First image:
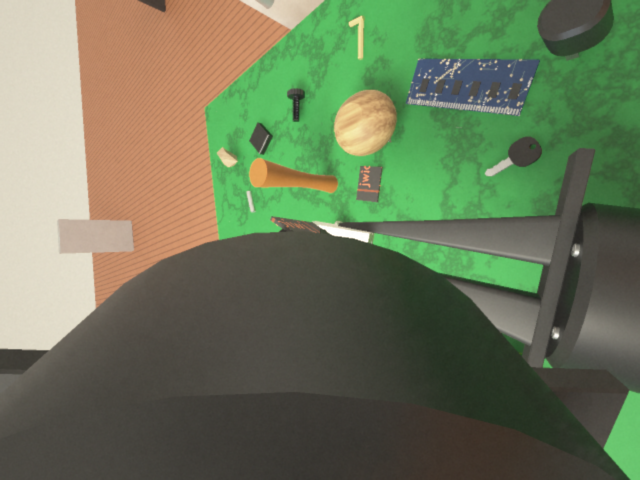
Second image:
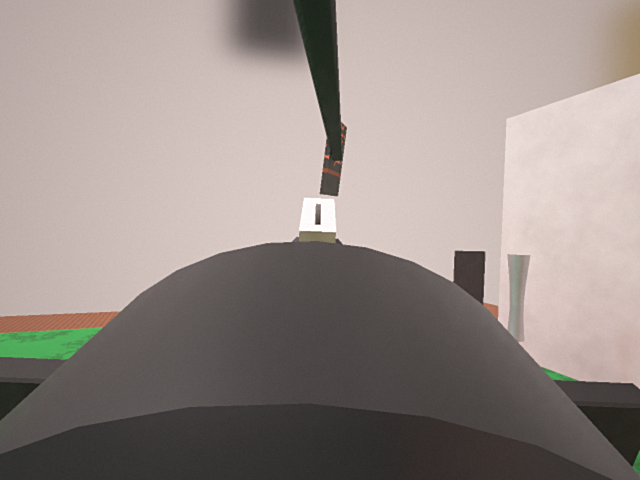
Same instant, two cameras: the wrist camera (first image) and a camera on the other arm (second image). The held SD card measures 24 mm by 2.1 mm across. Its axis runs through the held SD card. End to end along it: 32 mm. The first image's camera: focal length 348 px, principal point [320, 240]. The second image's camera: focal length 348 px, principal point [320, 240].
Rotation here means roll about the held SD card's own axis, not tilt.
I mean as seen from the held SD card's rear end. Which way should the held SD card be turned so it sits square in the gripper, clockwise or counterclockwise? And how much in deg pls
26.2° counterclockwise

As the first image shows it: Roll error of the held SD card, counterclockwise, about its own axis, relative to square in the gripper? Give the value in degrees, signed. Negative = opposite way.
-26.2

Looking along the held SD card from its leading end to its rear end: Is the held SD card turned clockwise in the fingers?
No

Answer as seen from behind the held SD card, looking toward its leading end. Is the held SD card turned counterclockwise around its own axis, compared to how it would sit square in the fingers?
No
